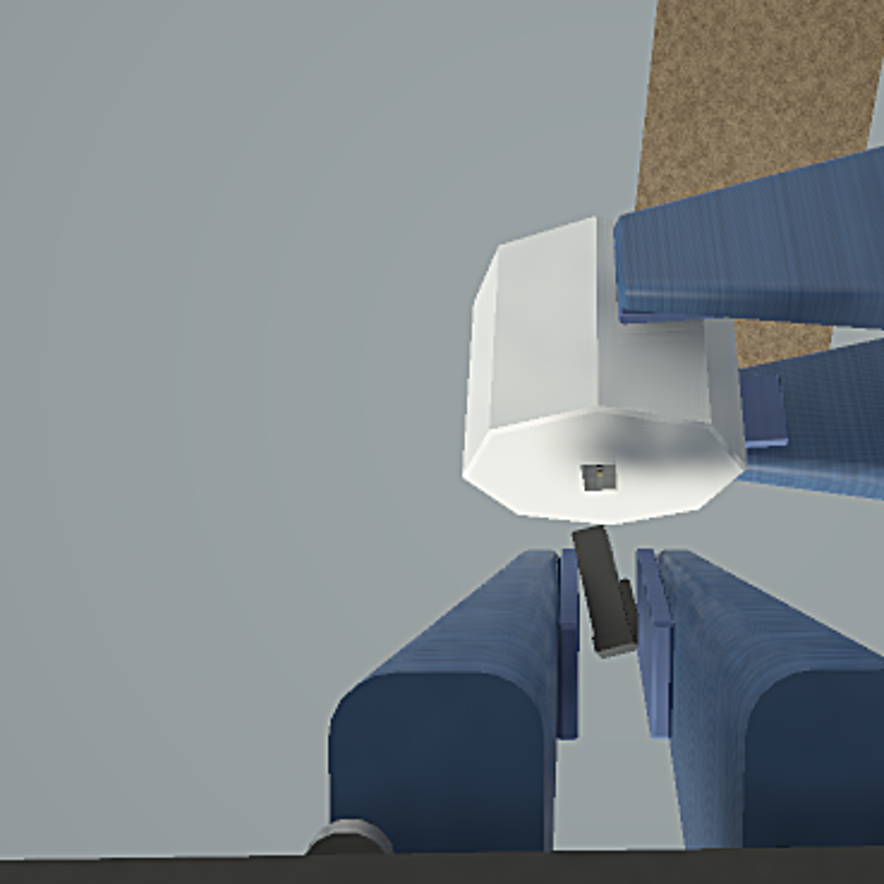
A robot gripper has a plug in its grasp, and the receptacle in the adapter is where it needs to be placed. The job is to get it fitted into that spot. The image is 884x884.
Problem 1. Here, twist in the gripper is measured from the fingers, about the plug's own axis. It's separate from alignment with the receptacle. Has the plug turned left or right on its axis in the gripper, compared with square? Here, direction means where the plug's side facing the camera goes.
left
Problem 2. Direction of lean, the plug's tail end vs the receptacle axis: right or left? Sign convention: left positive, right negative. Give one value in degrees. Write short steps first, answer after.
Tip at (590, 534)
10 mm back along its center line: (607, 607)
If it were straight, that would be at (591, 606)
The difference has a component of 16.3 px right
At about 7.62 px/mm, that's 16.3 / 7.62 = 2.1 mm
Its tail end leans asin(2.1 / 10) = 12° that way, so its tip points left
=> -12
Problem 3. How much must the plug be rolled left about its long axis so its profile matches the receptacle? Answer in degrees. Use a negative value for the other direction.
-3
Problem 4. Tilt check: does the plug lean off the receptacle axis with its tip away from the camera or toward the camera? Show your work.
If it were straight, the plug would be seen about 70° from end-on
It's seen about 77° from end-on
Its tail end leans 77 - 70 = 7° away from the camera, so its tip points toward the camera
=> toward
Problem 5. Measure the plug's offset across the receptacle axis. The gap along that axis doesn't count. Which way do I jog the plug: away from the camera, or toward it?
away
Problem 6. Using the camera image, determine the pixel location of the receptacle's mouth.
(599, 477)
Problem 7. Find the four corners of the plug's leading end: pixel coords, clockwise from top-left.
(570, 531), (604, 523), (609, 536), (578, 544)
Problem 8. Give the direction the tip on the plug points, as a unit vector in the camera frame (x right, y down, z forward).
[-0.23, -0.90, 0.36]
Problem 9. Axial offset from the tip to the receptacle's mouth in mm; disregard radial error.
10.9 mm
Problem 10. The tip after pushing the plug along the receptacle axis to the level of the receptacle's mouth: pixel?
(590, 461)
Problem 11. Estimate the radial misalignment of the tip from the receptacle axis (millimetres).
6.1
